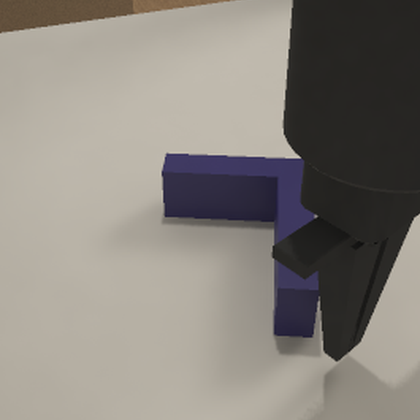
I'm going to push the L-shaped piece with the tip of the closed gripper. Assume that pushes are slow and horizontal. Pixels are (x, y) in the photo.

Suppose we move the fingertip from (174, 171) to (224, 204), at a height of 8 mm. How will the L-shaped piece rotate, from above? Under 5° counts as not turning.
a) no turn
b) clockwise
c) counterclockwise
c
